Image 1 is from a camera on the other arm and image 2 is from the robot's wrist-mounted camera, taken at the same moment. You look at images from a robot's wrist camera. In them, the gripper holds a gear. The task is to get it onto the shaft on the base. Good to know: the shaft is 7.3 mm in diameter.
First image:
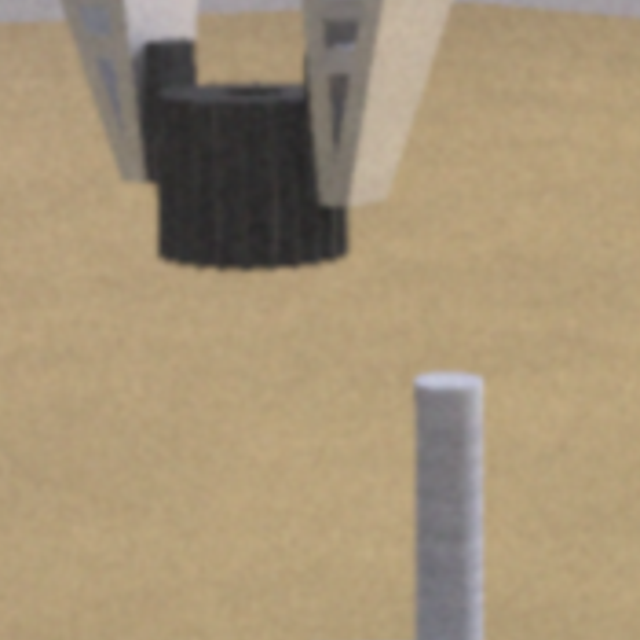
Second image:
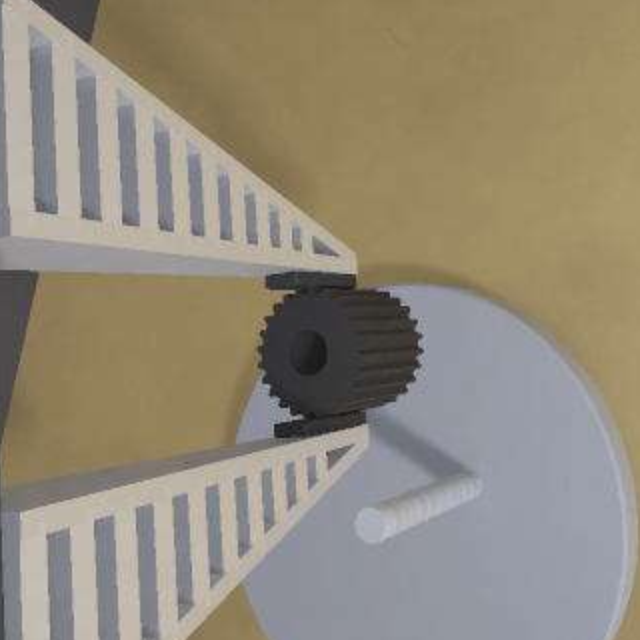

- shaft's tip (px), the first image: (448, 380)
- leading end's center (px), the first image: (253, 254)
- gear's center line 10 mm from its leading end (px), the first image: (252, 170)
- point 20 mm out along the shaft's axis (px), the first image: (448, 194)
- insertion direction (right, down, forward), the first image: [0.01, 0.99, 0.15]
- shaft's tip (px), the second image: (370, 525)
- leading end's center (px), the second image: (372, 347)
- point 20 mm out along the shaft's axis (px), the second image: (306, 551)
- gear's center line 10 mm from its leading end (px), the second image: (341, 350)
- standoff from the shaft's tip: 8.5 mm
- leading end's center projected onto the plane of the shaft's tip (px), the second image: (396, 346)
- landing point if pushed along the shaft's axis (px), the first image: (254, 324)
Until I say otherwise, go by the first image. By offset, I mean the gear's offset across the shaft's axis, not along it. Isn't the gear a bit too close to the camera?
No
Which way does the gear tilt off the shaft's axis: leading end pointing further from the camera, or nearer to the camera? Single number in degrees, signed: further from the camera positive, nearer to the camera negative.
0.1
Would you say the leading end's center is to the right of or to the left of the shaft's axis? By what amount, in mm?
left, 21.9 mm
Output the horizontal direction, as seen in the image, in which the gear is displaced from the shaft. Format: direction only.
left
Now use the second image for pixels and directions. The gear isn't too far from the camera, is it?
No, it isn't.
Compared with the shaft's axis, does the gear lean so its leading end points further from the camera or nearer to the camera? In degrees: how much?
nearer, 0.1°
